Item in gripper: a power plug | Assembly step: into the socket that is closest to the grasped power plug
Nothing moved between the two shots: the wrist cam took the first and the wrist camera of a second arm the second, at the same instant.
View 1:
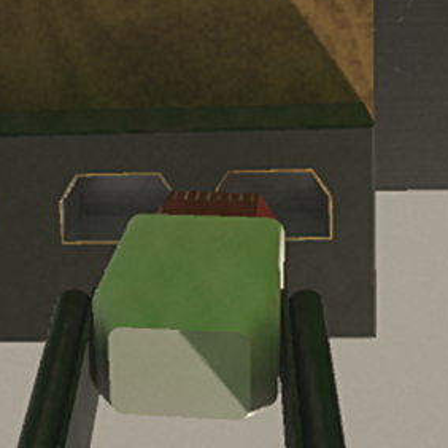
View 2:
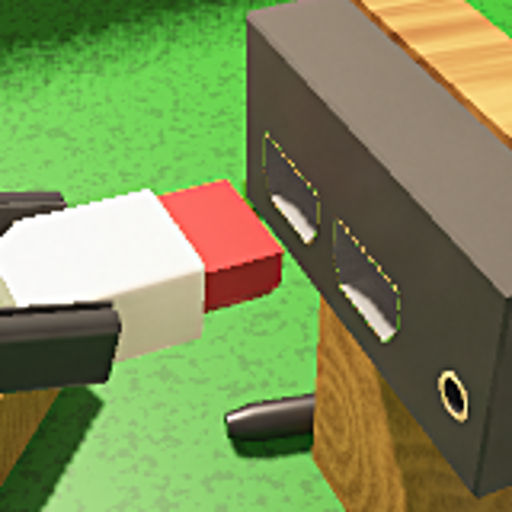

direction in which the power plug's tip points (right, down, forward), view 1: [0.09, -0.23, 0.97]
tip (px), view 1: (215, 225)
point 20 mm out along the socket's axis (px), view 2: (190, 219)

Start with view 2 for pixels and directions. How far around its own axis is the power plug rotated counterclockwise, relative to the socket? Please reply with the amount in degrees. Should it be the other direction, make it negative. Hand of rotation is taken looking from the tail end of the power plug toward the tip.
-2
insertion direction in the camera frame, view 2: [0.91, -0.27, 0.33]
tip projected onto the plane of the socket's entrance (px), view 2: (313, 224)

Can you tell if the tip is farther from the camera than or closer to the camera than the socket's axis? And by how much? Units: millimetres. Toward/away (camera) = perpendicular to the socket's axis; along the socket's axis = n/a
closer, 7.0 mm
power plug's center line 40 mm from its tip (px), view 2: (39, 299)
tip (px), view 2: (252, 241)
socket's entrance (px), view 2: (289, 192)
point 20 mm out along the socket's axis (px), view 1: (271, 244)

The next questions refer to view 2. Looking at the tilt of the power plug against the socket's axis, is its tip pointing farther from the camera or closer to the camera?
farther

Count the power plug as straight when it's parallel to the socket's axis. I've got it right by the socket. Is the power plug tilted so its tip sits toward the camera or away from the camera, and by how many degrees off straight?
Tip away from the camera, 4°
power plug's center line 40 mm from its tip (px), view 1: (185, 349)
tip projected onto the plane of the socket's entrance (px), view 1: (219, 203)

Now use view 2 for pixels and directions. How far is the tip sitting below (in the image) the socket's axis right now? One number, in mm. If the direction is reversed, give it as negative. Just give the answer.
6.9

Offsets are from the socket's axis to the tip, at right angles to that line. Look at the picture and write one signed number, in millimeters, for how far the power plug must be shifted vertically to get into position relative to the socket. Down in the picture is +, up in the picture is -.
-6.9 mm
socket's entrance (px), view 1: (270, 205)

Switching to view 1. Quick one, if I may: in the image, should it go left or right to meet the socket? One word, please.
right

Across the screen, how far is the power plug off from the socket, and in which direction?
9.8 mm to the left
